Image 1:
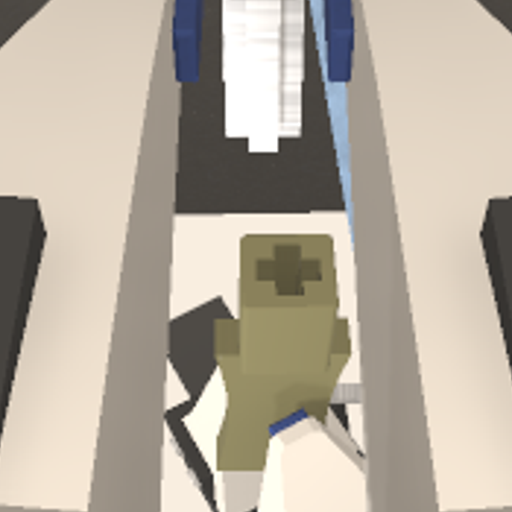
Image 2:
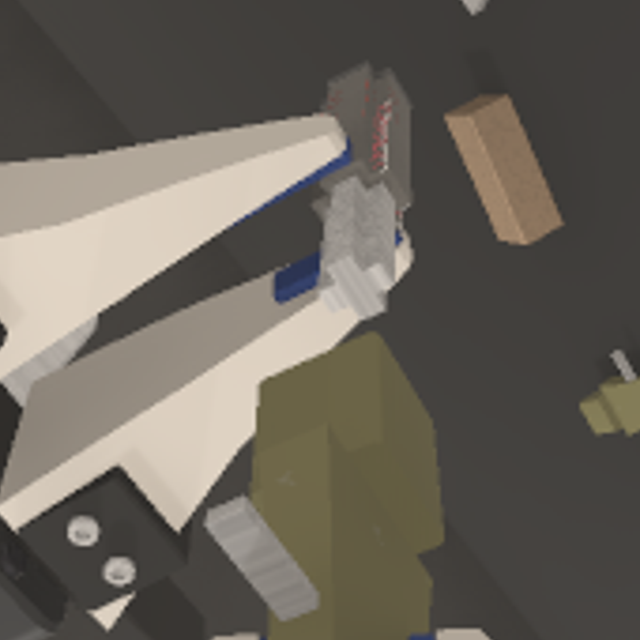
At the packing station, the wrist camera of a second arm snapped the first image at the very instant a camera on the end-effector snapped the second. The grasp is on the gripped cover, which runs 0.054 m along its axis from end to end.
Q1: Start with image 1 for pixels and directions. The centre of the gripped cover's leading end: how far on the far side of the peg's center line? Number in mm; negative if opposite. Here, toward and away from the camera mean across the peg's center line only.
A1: +1.8

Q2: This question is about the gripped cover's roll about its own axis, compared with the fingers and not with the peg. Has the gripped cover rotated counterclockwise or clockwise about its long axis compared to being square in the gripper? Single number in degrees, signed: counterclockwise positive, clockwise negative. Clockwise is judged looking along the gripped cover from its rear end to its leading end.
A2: +27

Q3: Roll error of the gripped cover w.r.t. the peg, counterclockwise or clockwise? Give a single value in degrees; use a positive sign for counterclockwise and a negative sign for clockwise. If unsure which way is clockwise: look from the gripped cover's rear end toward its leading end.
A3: -2
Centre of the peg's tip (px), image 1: (263, 126)
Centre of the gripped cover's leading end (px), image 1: (288, 269)
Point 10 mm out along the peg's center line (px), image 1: (263, 189)
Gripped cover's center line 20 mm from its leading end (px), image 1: (281, 352)
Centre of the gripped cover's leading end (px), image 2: (346, 403)
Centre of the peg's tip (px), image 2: (356, 288)
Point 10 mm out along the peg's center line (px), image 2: (353, 337)
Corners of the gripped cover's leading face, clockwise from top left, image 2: (254, 381), (376, 327), (436, 426), (319, 474)
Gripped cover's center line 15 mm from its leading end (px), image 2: (348, 511)
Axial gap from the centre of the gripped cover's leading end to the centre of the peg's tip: 27.0 mm
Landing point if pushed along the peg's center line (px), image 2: (355, 259)
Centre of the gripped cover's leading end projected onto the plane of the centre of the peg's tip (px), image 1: (292, 115)
